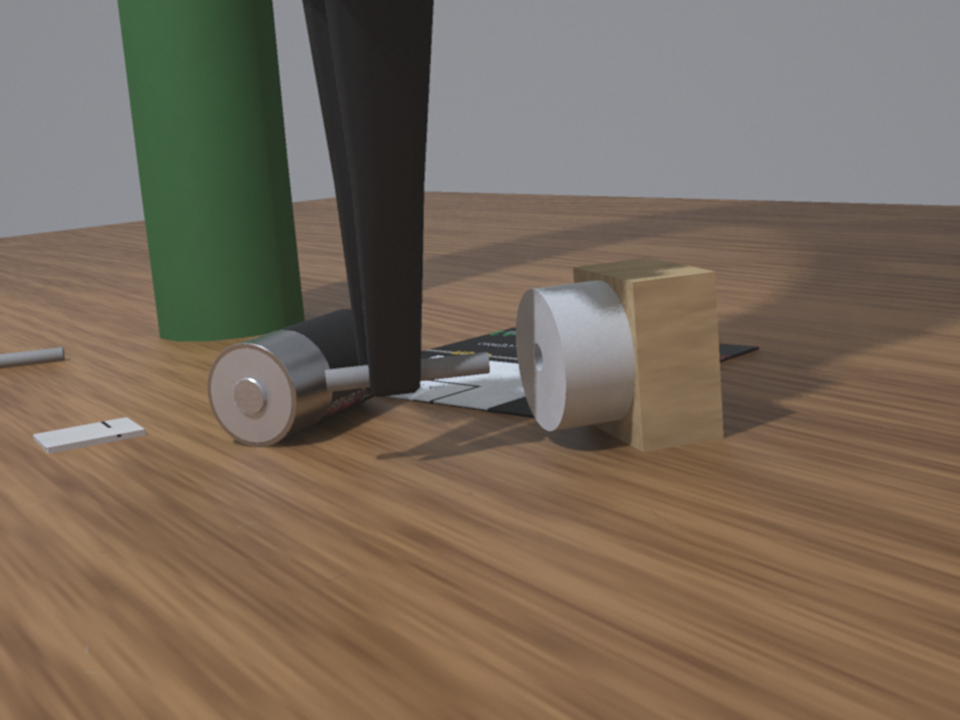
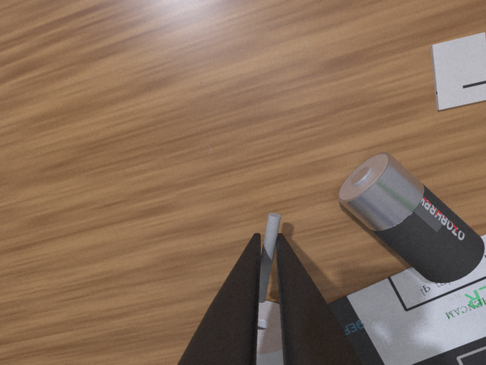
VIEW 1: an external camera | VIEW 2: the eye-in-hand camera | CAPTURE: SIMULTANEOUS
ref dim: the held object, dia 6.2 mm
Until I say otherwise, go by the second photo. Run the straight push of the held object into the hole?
Not yet. Tilt the held object's tail end 10° left, pivoting on its leading end. Shift the held object 0.5 mm right and 0.5 mm to the far side. Then guide it straight in.
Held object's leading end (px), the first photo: (488, 362)
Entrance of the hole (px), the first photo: (537, 357)
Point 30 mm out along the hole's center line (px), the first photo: (437, 371)
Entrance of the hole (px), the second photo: (260, 324)
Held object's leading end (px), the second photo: (259, 299)
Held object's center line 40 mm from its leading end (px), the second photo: (272, 226)
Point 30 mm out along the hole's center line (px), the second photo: (260, 271)
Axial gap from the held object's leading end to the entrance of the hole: 15.1 mm
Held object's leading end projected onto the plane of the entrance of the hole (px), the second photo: (259, 325)
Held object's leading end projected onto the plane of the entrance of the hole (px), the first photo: (538, 355)

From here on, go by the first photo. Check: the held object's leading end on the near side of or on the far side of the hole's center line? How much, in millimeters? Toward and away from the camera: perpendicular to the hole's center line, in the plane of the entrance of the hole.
Near side, 0.6 mm

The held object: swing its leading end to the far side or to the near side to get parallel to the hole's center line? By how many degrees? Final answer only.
Far side, 10°

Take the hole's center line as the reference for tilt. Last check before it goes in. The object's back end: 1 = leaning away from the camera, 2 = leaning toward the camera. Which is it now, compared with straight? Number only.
1
